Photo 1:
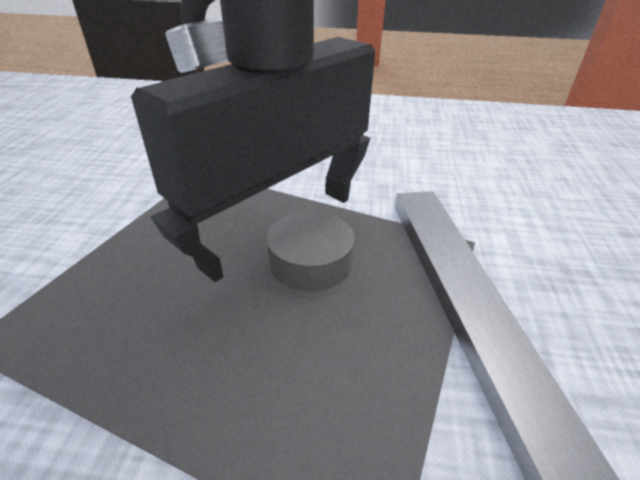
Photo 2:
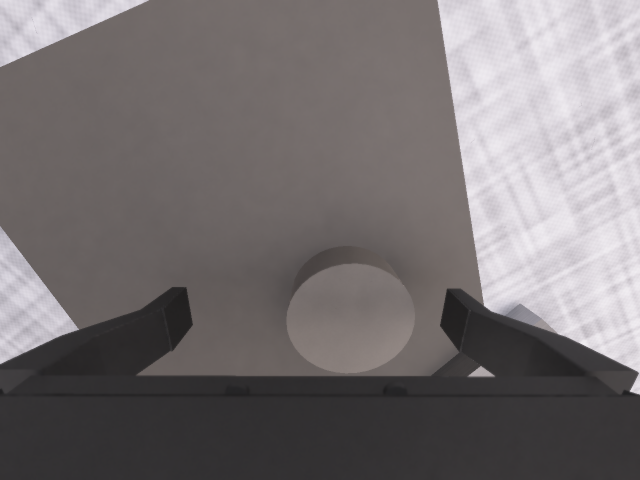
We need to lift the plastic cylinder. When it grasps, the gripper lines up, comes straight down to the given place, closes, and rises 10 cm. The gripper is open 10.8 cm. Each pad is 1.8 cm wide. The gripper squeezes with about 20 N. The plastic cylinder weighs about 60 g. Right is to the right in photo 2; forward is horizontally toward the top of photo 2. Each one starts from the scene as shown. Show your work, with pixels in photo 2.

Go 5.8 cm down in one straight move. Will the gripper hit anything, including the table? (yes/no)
Path of the gripper's tip: (317, 307) to (317, 256)
Height above the table: 3.0 cm to -2.8 cm
After 3.1 cm, a finger hits the table at (419, 260).
Answer: yes

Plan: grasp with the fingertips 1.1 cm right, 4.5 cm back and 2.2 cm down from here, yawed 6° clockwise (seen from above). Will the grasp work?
Open fingertips: (240, 346) and (429, 362)
Their height above the table: 0.8 cm
Way in: clear.
The fingers overlap it by 1.5 cm from their tips.
They meet a corner or a slope.
That's too steep for friction to hold.
Answer: No.

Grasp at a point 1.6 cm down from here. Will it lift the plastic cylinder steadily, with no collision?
Open fingertips: (206, 287) and (427, 289)
Their height above the table: 1.4 cm
Way in: clear.
The fingers overlap it by 0.9 cm from their tips.
Width at the pads: 5.8 cm
Once gripped, the pads press on it about 10° from head-on.
Weight: about 60 g
Center of mass: (347, 308), 1.2 cm horizontally from the middle of where it's gripped
The pads can hold that.
Answer: Yes

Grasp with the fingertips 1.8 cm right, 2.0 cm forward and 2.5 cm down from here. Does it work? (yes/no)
Open fingertips: (244, 244) and (460, 245)
Their height above the table: 0.5 cm
Way in: clear.
The fingers overlap it by 1.8 cm from their tips.
They meet a corner or a slope.
That's too steep for friction to hold.
Answer: no

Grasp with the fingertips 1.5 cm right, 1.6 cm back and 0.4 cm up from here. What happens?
Open fingertips: (225, 343) and (475, 344)
Their height above the table: 3.4 cm
Way in: clear.
Between the pads: nothing. They close 1.0 cm short of it.
Answer: The fingers miss it, and close on air.

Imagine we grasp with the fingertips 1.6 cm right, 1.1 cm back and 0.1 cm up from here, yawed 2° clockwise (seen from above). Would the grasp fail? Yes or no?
Open fingertips: (228, 326) and (476, 333)
Their height above the table: 3.2 cm
Way in: clear.
Between the pads: nothing. They close 0.8 cm short of it.
Answer: Yes
